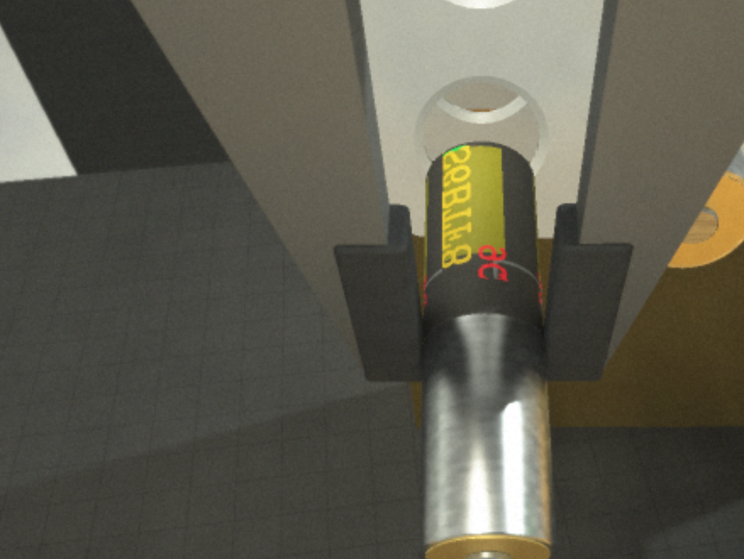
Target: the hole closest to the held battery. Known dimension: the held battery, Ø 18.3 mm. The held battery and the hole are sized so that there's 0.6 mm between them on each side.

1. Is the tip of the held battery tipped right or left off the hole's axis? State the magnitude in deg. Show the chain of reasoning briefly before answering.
Tip at (480, 183)
50 mm back along its center line: (485, 453)
If it were straight, that would be at (480, 419)
The difference has a component of 5.5 px right
At about 7.41 px/mm, that's 5.5 / 7.41 = 0.7 mm
Its back end leans asin(0.7 / 50) = 1° that way, so its tip points left
Answer: Left, 1°
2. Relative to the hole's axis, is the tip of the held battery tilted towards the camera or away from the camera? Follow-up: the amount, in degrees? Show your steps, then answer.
If it were straight, the held battery would be seen about 35° from end-on
It's seen about 45° from end-on
Its back end leans 45 - 35 = 10° away from the camera, so its tip points towards the camera
Answer: Towards, 10°
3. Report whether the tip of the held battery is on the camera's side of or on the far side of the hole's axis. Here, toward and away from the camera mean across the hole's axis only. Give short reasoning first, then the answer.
Tip at (480, 183), hole at (481, 142)
Gap along the axis ≈ 4.8 mm
Pushed straight in, it lands at (480, 165)
Its miss has a component of 23.2 px away from the camera
Scale that way ≈ 5.35 px/mm
Offset = 23.2 / 5.35 = 4.3 mm
Answer: Far side
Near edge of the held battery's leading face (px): (480, 139)
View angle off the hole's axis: 32°
